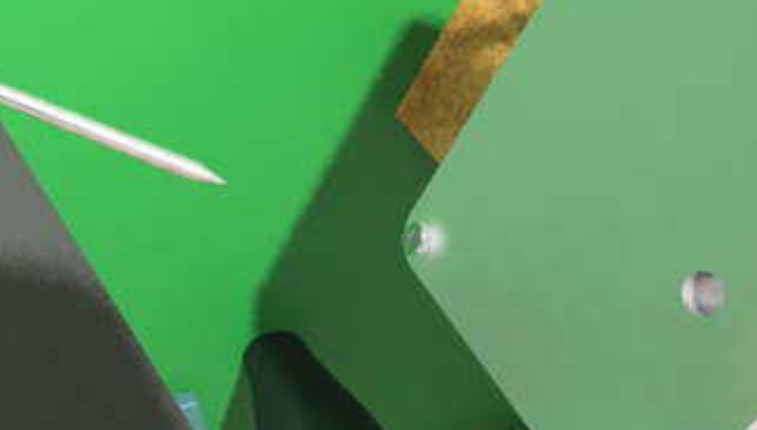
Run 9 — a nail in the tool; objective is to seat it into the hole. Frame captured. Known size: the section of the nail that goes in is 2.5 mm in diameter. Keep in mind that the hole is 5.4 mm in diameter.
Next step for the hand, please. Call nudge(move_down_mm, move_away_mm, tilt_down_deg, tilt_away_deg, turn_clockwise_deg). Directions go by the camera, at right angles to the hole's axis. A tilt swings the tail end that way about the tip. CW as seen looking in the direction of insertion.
nudge(1.7, -3.1, 11, -19, 0)
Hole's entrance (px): [702, 293]
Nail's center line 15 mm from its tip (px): [102, 134]
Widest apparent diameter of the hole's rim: 46 px
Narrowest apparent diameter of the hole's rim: 42 px
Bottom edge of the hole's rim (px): [699, 315]
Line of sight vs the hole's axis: 43 degrees
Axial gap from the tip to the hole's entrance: 60.7 mm
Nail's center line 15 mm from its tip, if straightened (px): [104, 159]
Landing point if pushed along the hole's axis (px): [680, 274]
